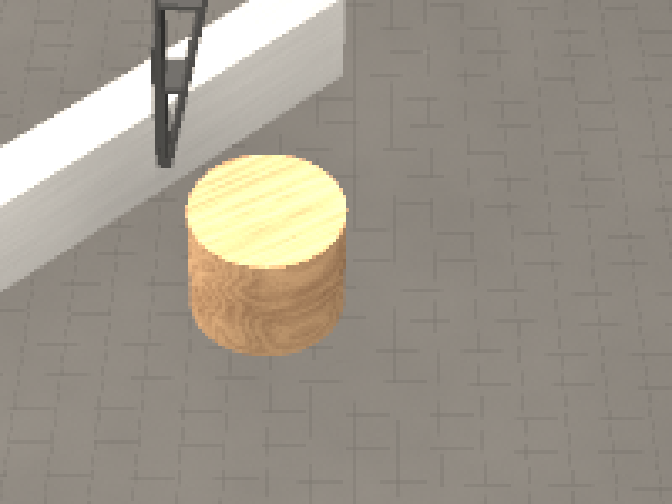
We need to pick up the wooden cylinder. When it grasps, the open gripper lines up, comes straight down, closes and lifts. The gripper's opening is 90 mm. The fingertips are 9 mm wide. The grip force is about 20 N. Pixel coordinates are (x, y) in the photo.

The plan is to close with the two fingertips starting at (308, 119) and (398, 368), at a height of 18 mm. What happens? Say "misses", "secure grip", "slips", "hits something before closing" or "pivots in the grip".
slips
